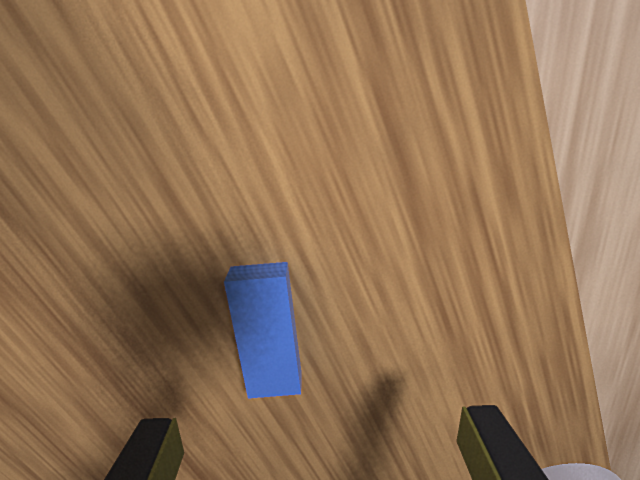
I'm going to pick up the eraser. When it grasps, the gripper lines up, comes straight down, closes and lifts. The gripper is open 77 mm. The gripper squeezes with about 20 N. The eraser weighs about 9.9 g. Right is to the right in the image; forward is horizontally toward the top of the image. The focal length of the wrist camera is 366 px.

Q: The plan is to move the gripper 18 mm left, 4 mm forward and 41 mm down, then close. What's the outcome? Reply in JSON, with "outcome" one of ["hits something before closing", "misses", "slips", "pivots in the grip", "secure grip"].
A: {"outcome": "secure grip"}
